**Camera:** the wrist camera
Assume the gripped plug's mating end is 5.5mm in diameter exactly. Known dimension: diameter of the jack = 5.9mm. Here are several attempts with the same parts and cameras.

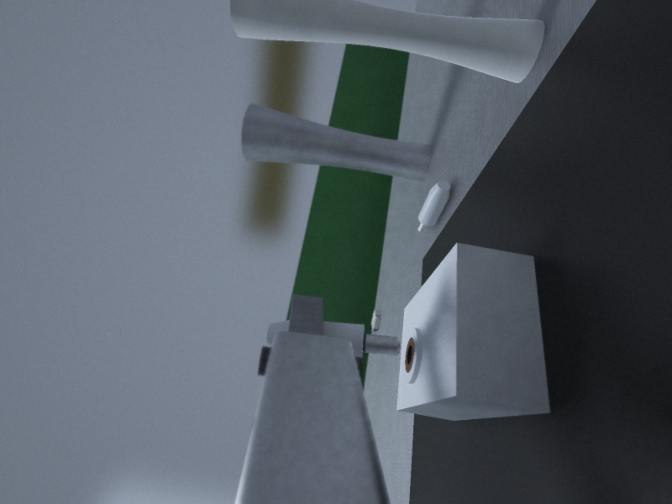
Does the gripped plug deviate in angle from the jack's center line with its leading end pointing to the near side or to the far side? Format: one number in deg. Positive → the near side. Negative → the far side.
7.1
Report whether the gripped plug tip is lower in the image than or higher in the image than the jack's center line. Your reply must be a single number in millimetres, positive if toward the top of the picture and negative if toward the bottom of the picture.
2
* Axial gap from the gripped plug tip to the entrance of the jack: 4 mm

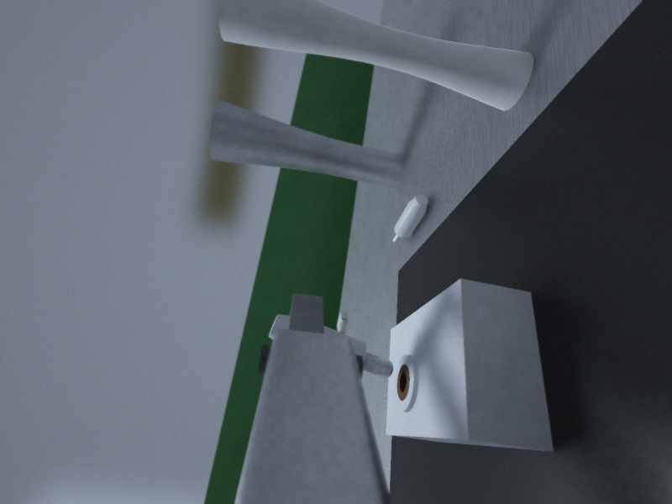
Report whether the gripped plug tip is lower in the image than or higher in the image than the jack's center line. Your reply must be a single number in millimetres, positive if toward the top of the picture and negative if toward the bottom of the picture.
3
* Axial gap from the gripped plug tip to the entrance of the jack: 3 mm

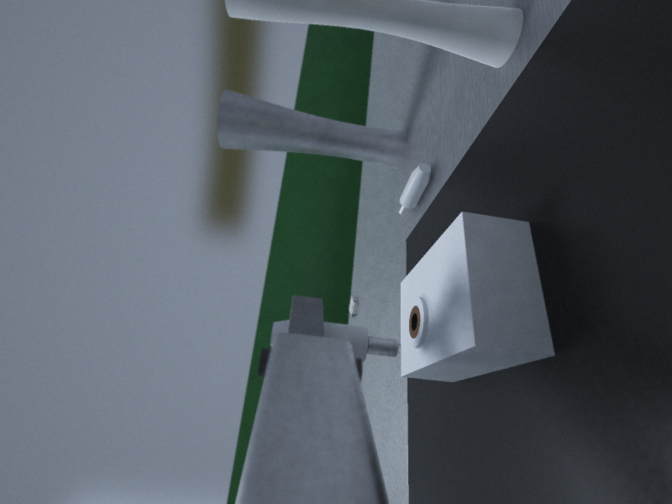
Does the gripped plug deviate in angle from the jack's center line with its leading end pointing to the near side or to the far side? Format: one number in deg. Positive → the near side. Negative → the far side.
0.0
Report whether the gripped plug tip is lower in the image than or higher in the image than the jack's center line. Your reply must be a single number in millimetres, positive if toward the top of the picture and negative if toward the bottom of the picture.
-9
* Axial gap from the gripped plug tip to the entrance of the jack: 5 mm

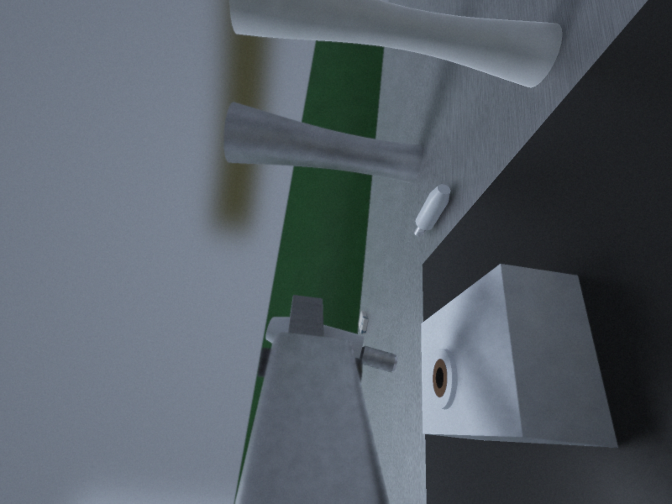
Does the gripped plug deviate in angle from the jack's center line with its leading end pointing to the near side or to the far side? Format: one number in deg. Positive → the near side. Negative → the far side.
8.9
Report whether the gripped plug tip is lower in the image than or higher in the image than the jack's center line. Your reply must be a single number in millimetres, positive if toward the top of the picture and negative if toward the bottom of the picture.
2
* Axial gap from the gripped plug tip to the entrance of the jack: 12 mm

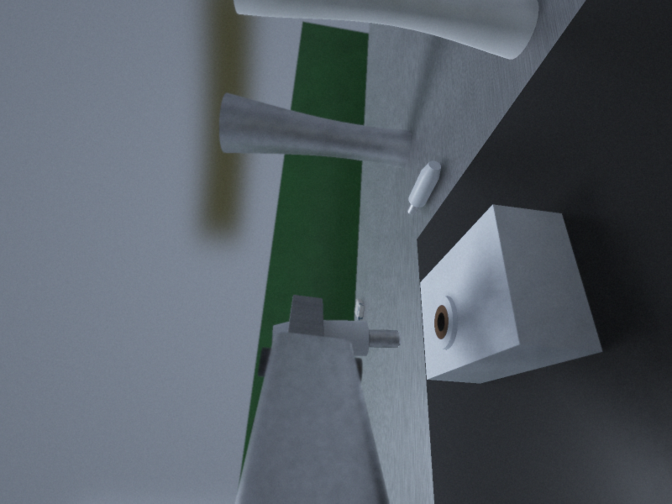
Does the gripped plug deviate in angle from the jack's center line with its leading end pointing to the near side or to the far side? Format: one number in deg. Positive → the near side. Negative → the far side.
-0.3
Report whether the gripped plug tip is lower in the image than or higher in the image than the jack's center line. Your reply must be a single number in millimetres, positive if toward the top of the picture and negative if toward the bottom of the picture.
-6
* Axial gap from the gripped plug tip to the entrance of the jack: 12 mm

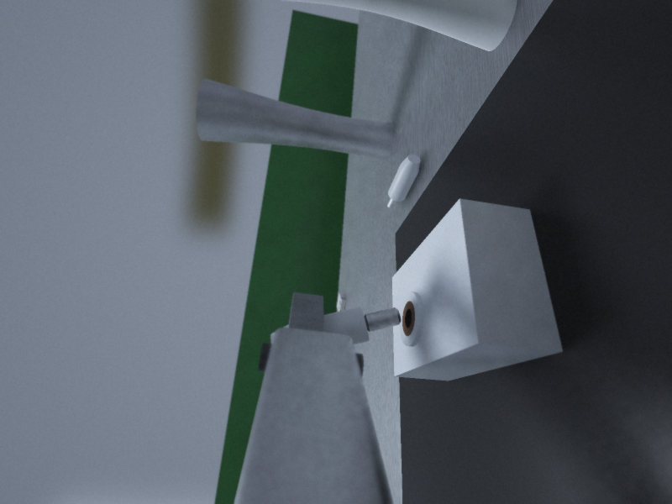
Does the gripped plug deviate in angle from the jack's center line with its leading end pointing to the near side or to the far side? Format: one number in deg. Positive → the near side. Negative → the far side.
9.8
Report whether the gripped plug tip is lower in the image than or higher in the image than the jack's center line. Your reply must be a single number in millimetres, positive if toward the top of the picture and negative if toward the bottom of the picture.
1
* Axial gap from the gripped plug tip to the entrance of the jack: 3 mm

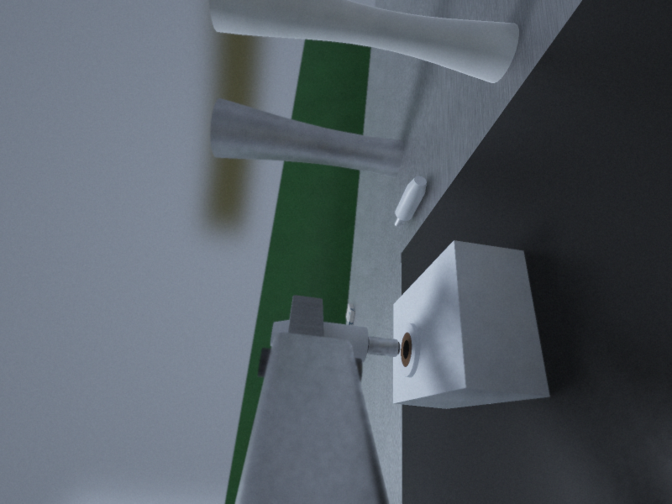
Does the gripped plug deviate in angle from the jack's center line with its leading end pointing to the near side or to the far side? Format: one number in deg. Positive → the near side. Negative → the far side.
0.0
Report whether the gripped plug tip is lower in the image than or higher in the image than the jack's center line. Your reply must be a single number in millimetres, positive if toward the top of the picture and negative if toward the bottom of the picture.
0
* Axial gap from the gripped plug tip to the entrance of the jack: 3 mm

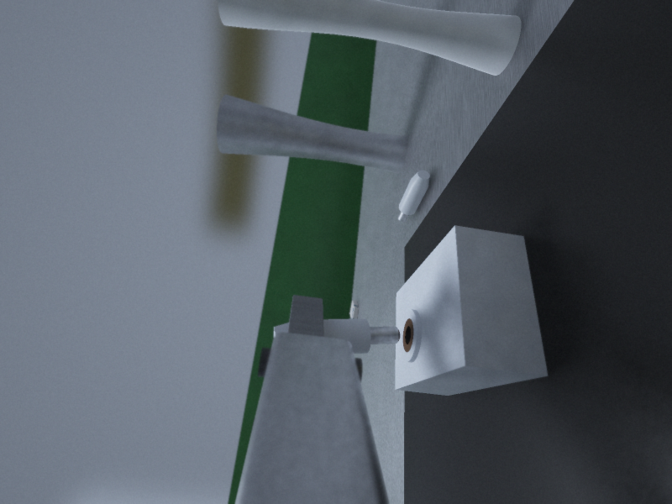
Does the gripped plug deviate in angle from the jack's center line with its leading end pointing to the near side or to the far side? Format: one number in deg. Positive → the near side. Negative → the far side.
-5.9
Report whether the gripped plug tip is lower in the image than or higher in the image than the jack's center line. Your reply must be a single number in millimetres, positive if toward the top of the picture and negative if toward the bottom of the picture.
0
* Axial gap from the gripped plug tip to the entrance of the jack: 3 mm
